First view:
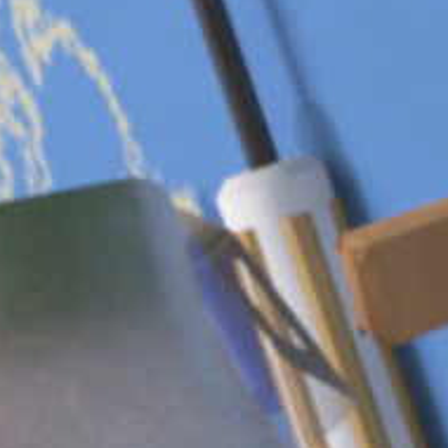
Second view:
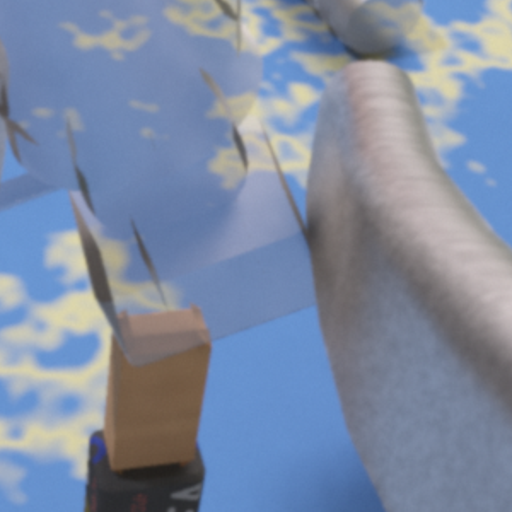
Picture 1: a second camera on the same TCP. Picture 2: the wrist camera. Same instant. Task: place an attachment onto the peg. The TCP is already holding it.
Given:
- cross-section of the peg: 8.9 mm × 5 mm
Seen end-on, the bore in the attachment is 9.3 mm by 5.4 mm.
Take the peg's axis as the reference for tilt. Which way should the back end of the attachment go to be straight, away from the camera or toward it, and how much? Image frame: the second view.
Away from the camera, 9 degrees.
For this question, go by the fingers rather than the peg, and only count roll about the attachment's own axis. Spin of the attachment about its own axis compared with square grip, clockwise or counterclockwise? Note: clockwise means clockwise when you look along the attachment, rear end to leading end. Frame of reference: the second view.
counterclockwise
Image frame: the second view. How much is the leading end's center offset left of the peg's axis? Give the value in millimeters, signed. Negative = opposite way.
-3.7
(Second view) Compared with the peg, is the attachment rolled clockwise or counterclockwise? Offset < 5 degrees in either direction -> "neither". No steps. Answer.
neither
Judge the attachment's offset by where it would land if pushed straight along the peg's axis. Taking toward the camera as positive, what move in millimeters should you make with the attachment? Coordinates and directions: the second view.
-1.0 mm
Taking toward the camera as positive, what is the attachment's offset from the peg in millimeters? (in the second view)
1.0 mm
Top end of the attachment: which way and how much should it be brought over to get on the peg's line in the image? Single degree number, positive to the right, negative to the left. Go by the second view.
19°
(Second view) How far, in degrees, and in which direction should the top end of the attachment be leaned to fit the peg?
19° to the right
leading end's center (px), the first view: (260, 299)
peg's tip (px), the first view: (355, 294)
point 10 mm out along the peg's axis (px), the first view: (248, 333)
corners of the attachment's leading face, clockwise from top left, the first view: (163, 199), (232, 227), (365, 408), (285, 363)
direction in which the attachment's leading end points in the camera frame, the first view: [0.77, -0.61, 0.20]
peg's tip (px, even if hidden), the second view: (163, 323)
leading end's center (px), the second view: (209, 273)
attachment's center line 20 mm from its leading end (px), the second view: (148, 132)
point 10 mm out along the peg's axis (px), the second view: (171, 252)
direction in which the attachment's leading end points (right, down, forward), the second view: [0.32, 0.68, 0.66]
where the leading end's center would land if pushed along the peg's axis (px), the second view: (199, 337)
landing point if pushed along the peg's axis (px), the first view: (358, 264)
